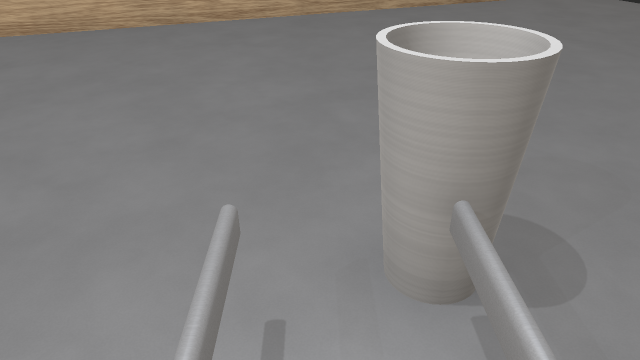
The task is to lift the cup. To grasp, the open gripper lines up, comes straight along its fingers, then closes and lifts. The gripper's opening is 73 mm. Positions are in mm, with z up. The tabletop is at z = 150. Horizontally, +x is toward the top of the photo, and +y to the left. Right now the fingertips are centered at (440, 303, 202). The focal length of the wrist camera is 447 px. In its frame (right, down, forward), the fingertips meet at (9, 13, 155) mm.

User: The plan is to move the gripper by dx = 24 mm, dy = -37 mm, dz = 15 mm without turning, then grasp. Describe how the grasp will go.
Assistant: It's held firmly, and lifts cleanly.
